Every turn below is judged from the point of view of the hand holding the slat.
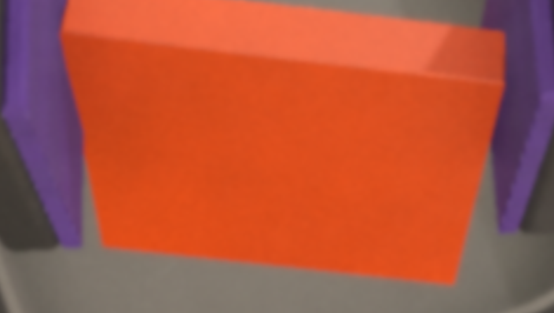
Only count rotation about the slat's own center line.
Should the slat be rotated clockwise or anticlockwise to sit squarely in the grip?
Anticlockwise
